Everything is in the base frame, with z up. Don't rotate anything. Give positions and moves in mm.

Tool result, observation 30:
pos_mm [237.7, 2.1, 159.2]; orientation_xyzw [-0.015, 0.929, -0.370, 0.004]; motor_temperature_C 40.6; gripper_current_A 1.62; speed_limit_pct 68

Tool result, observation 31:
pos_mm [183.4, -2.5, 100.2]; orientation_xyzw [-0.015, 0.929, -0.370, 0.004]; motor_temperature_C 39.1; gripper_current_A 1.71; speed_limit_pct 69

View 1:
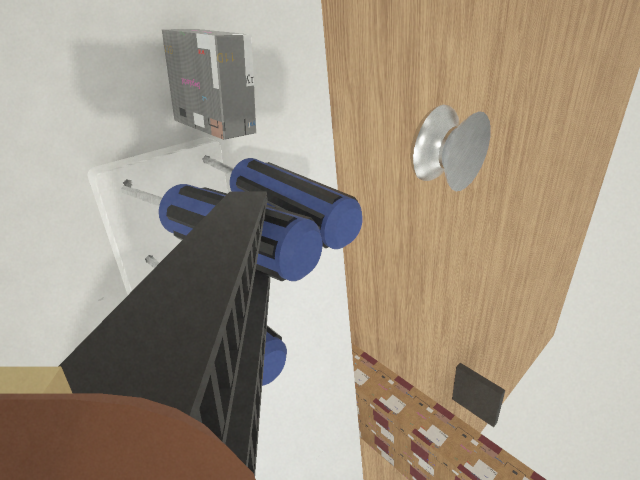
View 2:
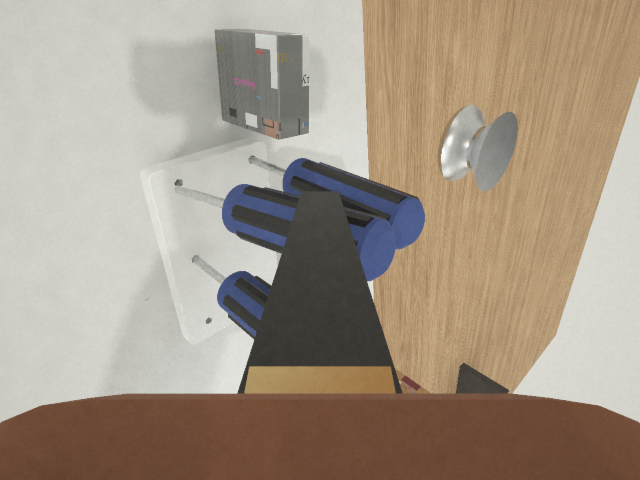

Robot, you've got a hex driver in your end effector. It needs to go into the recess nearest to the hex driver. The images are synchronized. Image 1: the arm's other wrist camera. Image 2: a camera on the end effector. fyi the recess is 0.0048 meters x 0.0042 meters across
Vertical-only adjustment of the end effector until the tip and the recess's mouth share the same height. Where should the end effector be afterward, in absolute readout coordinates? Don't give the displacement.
[183.4, -2.5, 93.8]
